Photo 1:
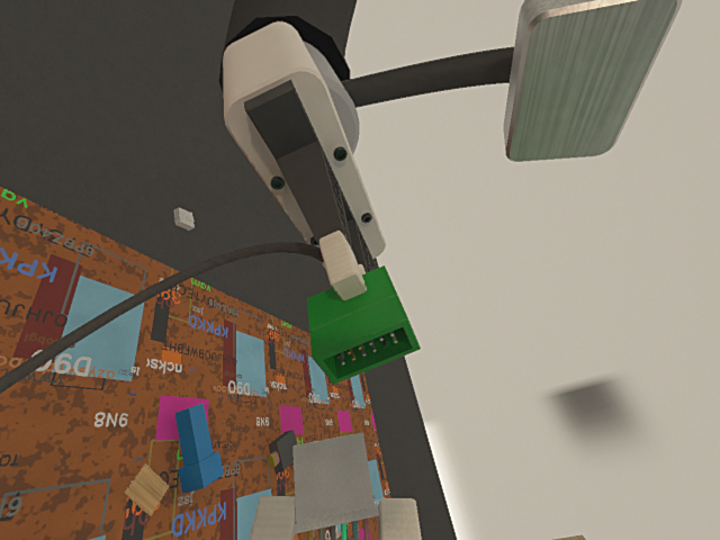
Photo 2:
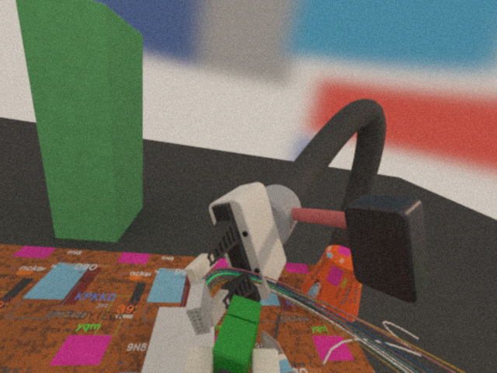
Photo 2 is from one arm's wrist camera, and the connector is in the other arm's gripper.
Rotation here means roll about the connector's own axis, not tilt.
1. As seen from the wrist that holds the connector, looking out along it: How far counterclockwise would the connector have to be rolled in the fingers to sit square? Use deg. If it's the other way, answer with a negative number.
-4
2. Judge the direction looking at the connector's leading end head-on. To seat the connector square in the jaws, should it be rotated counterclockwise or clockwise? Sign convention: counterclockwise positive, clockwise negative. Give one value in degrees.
4
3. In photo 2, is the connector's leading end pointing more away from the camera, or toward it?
toward
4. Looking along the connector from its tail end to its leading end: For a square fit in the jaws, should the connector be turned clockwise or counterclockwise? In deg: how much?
clockwise, 4°
